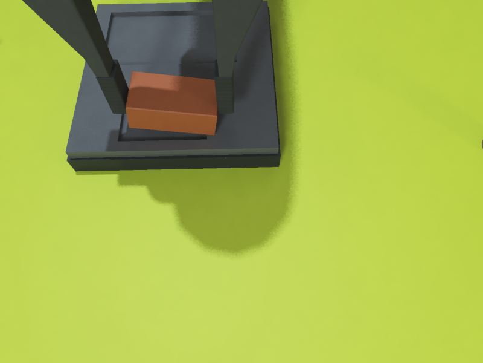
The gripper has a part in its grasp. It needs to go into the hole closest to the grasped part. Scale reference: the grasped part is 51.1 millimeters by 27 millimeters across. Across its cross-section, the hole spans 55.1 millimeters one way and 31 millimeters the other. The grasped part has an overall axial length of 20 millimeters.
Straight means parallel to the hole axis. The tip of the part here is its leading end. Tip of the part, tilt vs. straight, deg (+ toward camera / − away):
-3°
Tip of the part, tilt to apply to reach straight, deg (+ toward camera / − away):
3°
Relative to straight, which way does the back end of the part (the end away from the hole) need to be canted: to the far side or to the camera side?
Far side
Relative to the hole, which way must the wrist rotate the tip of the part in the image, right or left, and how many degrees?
Right, 8 degrees
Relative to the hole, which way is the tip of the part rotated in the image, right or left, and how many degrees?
Left, 8 degrees
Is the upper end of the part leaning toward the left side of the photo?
No
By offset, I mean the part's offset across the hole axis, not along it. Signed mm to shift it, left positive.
7 mm
